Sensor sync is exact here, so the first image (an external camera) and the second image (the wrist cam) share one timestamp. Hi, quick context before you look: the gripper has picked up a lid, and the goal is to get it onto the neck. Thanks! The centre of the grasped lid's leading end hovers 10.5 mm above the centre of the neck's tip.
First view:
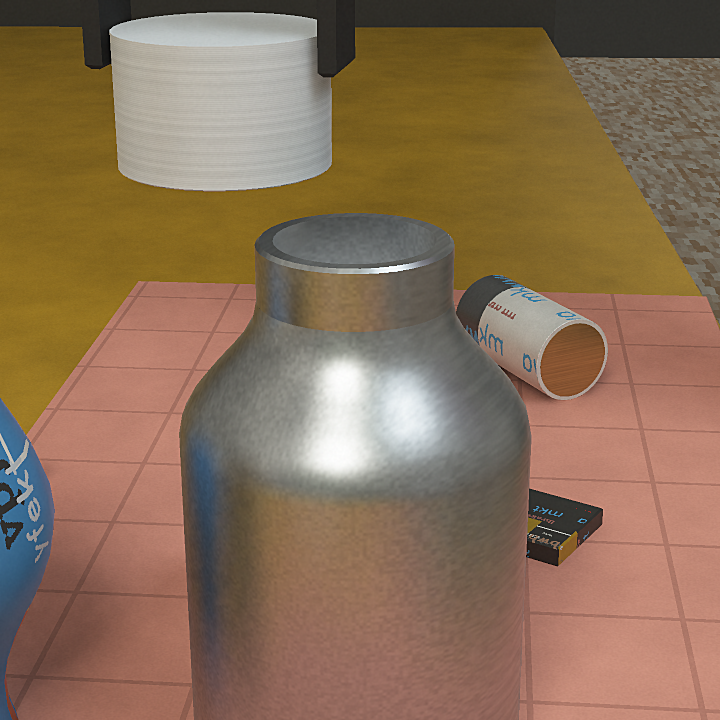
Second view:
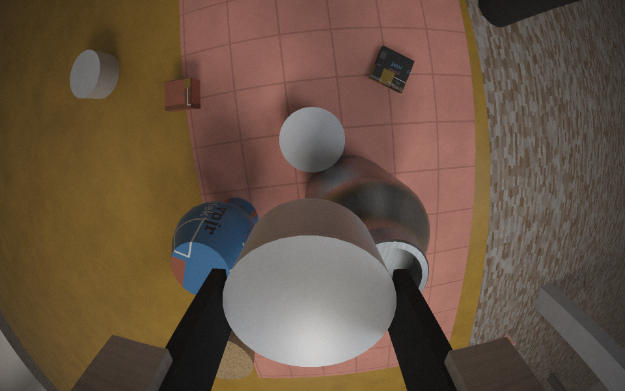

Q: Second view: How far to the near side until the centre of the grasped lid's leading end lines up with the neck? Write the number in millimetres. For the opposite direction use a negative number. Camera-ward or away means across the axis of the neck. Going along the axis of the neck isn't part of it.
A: -27
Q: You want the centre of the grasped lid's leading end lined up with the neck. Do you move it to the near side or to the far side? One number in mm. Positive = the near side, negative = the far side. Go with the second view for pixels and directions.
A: -27
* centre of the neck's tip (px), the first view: (354, 239)
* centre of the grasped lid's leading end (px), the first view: (225, 164)
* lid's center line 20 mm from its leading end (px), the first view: (222, 77)
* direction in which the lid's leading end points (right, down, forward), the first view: [0.00, 0.93, 0.37]
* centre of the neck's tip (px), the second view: (385, 282)
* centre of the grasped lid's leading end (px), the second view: (310, 260)
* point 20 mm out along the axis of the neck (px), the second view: (397, 310)
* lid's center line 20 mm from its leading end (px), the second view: (309, 291)
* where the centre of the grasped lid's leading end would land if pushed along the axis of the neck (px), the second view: (310, 247)
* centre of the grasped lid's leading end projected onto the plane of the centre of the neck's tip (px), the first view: (227, 208)
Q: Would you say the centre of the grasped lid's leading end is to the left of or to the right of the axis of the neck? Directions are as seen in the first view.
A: left
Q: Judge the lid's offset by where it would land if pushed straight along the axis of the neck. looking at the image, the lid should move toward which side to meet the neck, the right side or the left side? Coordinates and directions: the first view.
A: the right side
